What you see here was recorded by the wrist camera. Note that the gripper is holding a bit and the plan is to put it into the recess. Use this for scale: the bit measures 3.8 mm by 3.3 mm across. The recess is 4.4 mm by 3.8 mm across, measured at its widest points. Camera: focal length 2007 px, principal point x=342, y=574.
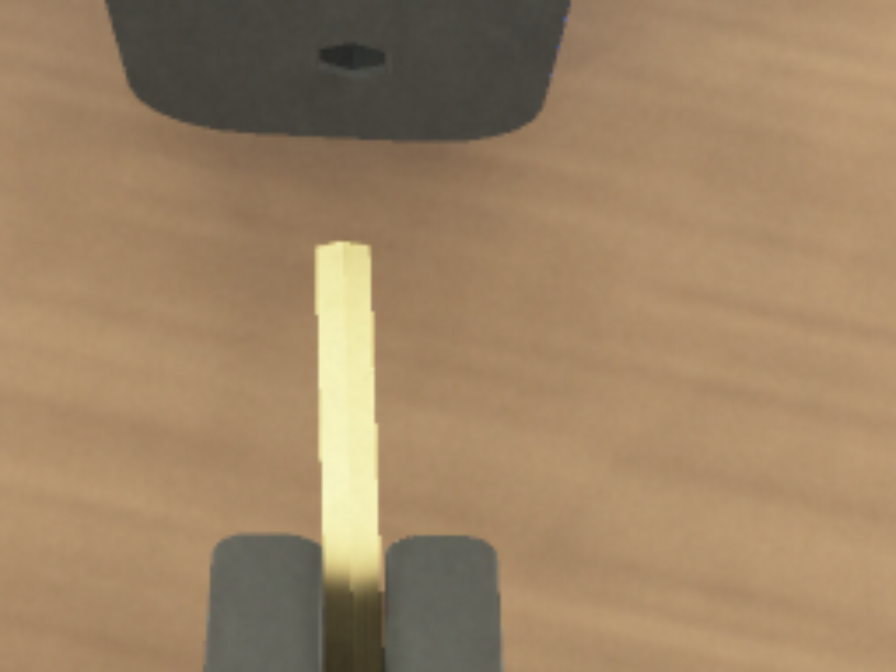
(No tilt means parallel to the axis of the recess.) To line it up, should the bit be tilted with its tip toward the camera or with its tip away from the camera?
Tilt it 6° with its tip toward the camera.
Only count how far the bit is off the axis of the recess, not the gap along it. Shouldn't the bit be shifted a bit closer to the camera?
Yes
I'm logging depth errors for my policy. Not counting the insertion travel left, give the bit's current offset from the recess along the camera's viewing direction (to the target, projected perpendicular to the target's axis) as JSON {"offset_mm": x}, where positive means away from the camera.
{"offset_mm": 6.9}
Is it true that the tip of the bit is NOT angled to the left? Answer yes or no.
no
